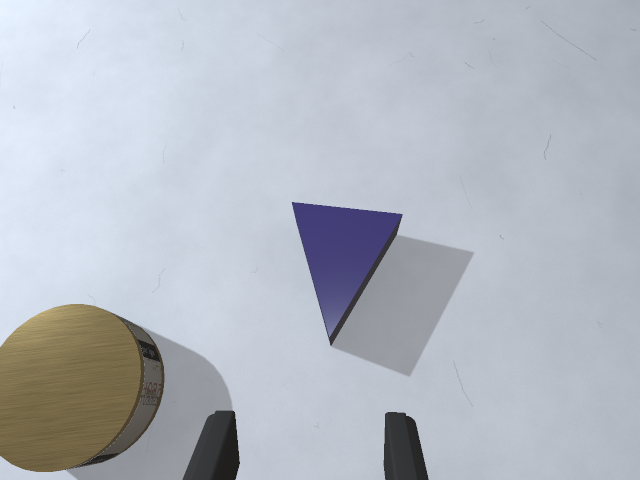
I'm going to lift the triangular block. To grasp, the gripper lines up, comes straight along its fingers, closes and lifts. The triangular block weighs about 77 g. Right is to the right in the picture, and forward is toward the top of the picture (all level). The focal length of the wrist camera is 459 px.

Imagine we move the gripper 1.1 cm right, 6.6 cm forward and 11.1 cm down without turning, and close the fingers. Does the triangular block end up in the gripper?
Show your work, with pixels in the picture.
Open fingertips: (302, 310) and (381, 310)
Their height above the table: 1.1 cm
Way in: clear.
The fingers overlap it by 2.8 cm from their tips.
Width at the pads: 2.2 cm
Once gripped, the pads press on it about 25° from head-on.
Weight: about 77 g
Center of mass: (341, 257)
The pads can hold that.
Answer: Yes

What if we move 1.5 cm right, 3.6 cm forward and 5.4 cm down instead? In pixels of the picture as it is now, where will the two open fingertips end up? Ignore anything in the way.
(299, 348) and (402, 349)

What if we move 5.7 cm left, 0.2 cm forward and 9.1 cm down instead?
(165, 427) and (255, 428)

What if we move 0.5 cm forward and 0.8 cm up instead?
(233, 421) and (385, 423)
